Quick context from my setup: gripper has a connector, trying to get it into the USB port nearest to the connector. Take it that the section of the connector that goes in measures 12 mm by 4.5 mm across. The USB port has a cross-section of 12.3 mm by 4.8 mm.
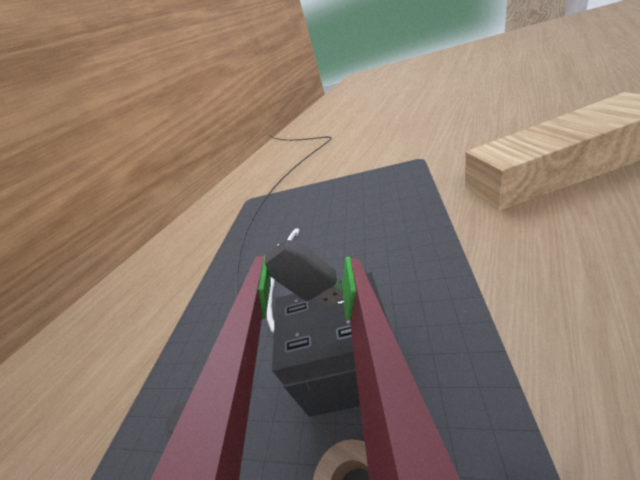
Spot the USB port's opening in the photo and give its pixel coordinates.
[350, 330]
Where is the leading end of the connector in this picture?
[337, 298]
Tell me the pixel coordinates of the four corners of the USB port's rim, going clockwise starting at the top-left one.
[337, 329], [361, 323], [363, 332], [338, 338]
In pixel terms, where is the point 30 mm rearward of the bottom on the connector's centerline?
[292, 264]
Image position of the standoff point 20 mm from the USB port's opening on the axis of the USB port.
[340, 306]
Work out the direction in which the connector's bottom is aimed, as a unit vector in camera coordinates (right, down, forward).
[0.67, 0.57, 0.48]
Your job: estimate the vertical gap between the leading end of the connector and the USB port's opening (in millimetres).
20 mm
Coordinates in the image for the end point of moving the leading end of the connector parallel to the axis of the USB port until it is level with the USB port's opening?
[347, 323]
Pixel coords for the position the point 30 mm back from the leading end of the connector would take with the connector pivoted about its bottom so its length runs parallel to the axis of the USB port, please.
[318, 251]
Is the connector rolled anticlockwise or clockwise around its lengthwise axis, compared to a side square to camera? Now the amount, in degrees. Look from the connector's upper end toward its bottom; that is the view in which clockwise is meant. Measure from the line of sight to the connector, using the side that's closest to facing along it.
clockwise, 34.6 deg
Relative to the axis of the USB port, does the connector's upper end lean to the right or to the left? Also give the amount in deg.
left, 23.4 deg
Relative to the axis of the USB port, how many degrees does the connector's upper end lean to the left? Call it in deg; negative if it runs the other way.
+23.4
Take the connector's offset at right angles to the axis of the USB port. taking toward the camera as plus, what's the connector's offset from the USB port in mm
-4 mm
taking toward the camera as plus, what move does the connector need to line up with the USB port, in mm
+4 mm
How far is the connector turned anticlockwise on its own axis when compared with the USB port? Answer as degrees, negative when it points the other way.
-3.4
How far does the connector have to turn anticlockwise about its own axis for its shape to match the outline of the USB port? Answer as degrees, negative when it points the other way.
+3.4
